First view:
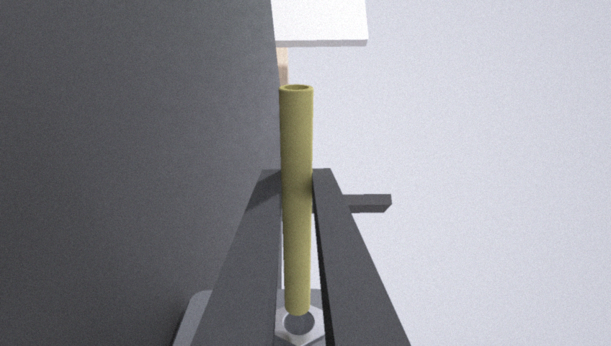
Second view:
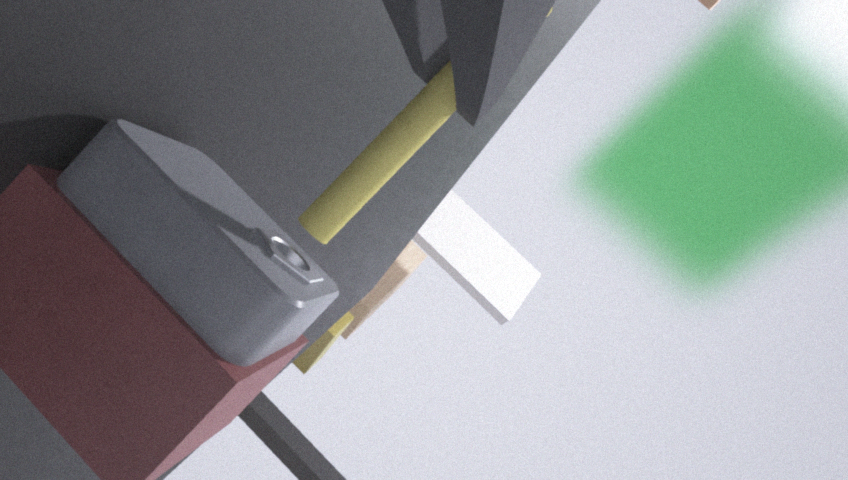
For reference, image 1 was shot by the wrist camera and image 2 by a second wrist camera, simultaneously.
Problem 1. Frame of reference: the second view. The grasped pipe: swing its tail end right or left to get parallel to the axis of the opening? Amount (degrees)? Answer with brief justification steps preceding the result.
Tip at (312, 230)
50 mm back along its center line: (431, 107)
If it were straight, that would be at (430, 106)
The difference has a component of 2.2 px right
At about 3.51 px/mm, that's 2.2 / 3.51 = 0.6 mm
Its tail end leans asin(0.6 / 50) = 1° that way, so its tip points left
Answer: Left, 1°
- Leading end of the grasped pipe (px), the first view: (297, 305)
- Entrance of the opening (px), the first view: (298, 321)
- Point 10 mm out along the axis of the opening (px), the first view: (298, 304)
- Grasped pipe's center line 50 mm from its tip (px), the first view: (296, 206)
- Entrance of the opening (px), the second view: (291, 253)
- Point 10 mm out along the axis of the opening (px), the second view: (314, 229)
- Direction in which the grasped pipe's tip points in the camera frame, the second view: [-0.70, 0.71, 0.04]
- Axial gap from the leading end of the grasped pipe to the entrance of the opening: 9.0 mm
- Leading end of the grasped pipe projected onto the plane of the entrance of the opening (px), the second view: (291, 253)
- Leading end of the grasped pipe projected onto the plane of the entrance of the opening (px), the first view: (297, 320)
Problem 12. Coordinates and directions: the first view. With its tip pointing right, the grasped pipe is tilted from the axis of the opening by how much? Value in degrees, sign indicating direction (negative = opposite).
-1
